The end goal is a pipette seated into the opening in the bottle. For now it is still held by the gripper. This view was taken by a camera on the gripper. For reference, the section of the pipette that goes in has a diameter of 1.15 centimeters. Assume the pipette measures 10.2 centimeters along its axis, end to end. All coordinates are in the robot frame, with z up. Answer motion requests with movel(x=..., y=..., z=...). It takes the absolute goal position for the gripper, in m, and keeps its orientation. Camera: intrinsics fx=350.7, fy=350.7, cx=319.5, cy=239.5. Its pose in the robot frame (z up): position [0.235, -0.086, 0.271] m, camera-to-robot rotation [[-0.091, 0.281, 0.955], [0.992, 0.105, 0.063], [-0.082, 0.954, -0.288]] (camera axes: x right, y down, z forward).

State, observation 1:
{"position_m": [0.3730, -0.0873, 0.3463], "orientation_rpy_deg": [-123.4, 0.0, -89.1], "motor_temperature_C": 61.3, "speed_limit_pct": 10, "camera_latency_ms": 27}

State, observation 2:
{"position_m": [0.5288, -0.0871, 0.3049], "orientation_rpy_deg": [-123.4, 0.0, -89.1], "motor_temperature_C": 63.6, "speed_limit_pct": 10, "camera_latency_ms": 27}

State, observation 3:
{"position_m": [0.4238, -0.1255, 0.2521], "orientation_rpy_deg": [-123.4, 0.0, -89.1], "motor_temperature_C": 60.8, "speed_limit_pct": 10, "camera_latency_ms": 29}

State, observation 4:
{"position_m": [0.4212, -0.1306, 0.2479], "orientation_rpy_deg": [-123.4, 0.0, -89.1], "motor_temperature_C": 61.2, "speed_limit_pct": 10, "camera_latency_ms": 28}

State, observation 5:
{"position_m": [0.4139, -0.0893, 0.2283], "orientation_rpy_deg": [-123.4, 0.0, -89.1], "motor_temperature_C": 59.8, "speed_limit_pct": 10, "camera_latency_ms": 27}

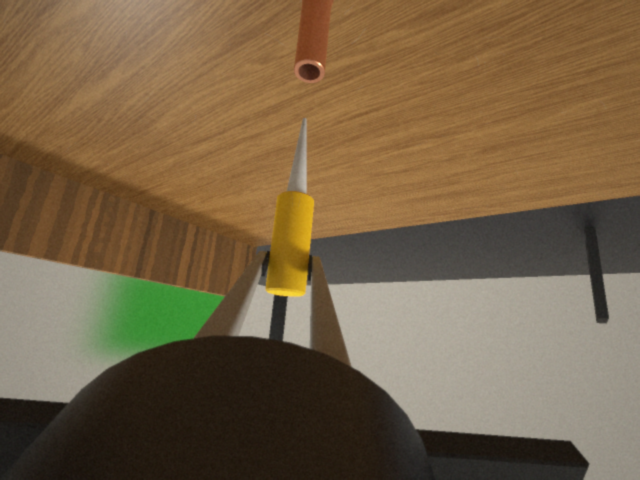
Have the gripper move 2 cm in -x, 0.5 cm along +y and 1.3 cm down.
movel(x=0.3939, y=-0.0843, z=0.2153)

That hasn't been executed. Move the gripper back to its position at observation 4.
movel(x=0.4212, y=-0.1306, z=0.2479)

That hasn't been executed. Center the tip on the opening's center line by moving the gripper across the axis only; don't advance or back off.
movel(x=0.4149, y=-0.0897, z=0.2283)

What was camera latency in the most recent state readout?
27 ms
